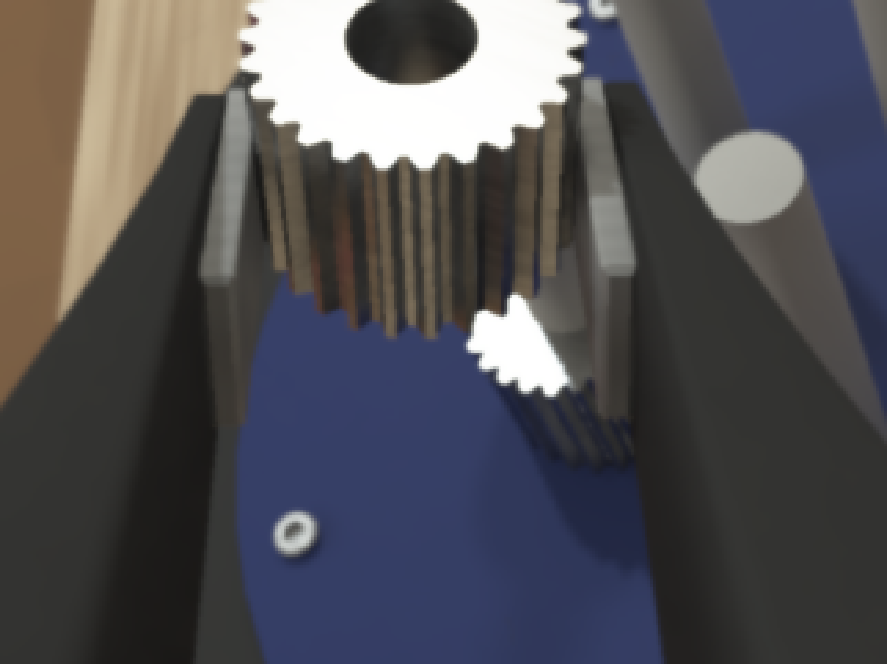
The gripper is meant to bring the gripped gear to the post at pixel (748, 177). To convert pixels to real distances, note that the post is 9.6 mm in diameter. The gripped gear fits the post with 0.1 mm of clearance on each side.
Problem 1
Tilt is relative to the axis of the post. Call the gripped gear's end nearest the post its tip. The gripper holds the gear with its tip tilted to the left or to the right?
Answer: The tip is tilted to the left.
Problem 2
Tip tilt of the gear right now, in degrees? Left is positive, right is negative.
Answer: +17.7°
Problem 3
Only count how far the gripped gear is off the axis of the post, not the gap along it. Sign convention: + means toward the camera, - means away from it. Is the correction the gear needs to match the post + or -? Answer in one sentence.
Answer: The correction is -.
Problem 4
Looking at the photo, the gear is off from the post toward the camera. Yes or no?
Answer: Yes
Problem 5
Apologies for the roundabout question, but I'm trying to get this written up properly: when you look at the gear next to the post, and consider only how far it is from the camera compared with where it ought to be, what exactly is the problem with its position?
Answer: It's too close to the camera
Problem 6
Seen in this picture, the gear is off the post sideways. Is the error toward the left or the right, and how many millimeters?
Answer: Toward the left, 26.0 mm
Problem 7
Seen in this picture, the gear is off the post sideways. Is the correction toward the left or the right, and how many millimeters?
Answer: Toward the right, 26.0 mm
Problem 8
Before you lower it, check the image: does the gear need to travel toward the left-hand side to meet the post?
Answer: No
